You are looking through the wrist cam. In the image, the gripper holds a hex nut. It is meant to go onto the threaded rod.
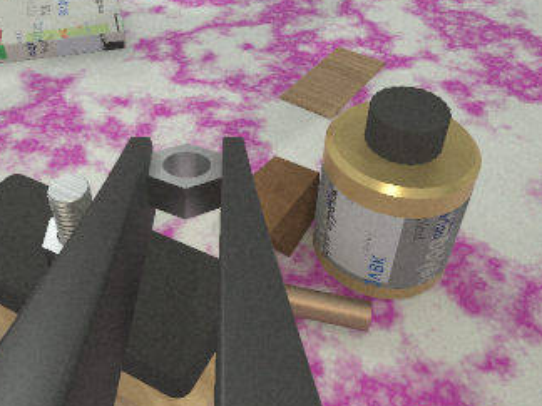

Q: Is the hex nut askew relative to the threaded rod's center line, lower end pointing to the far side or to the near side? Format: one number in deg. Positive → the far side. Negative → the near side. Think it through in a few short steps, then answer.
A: If it were straight, the hex nut would be seen about 46° from end-on
It's seen about 54° from end-on
Its top leans 54 - 46 = 8° to the far side, so its lower end points to the near side
Answer: -8
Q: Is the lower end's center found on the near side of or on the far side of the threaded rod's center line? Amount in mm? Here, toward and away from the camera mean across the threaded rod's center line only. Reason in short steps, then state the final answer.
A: Lower end at [186, 195], threaded rod at [68, 187]
Gap along the axis ≈ 1.2 mm
Pushed straight on, it lands at [186, 200]
Its miss has a component of 32.3 px to the near side
Scale that way ≈ 3.71 px/mm
Offset = 32.3 / 3.71 = 8.7 mm
Answer: Near side, 8.7 mm
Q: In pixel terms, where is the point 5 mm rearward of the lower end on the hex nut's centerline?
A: [186, 173]
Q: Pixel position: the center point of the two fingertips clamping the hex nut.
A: [188, 173]
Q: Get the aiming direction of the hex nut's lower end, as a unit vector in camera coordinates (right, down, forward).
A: [-0.04, 0.87, 0.50]
